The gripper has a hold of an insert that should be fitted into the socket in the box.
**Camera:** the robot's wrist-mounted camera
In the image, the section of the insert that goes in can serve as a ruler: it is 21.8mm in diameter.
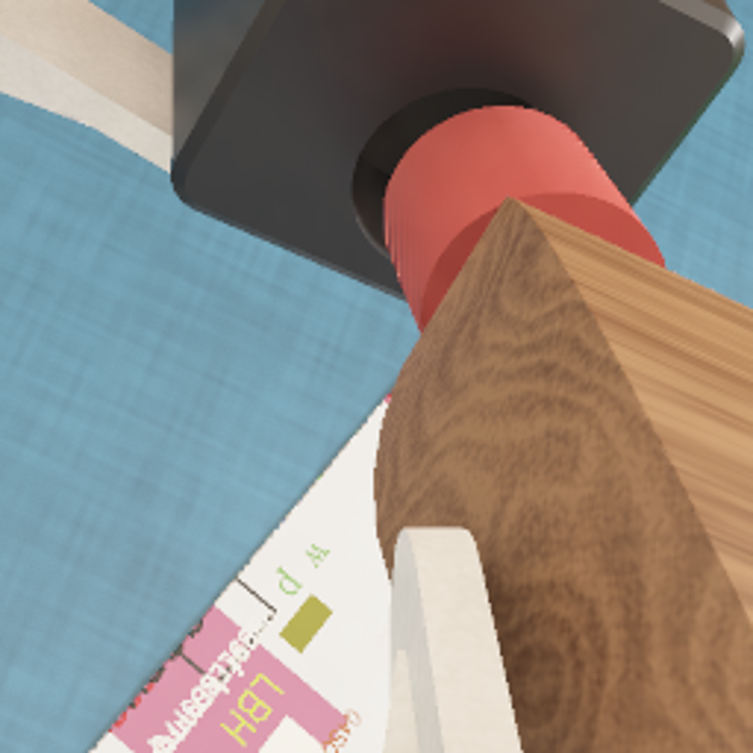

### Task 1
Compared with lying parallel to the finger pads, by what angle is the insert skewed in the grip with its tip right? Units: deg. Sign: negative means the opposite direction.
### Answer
-3.0
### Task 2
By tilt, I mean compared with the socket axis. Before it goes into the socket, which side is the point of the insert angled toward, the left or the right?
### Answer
It's angled toward the left.
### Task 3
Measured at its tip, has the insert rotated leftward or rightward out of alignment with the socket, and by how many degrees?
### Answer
Leftward, 5.3°
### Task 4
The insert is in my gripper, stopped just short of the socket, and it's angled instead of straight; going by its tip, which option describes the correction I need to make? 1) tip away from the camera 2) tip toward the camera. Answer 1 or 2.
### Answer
2
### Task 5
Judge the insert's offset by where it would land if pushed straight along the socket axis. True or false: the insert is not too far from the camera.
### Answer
True
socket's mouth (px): (459, 185)
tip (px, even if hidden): (489, 206)
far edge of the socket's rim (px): (483, 272)
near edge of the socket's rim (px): (434, 93)
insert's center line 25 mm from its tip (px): (547, 312)
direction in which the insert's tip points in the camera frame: [0.00, -0.46, 0.89]
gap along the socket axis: 7.2 mm
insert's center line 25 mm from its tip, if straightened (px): (528, 347)
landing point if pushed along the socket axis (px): (479, 172)
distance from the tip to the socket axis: 2.5 mm
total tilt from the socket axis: 8.6°
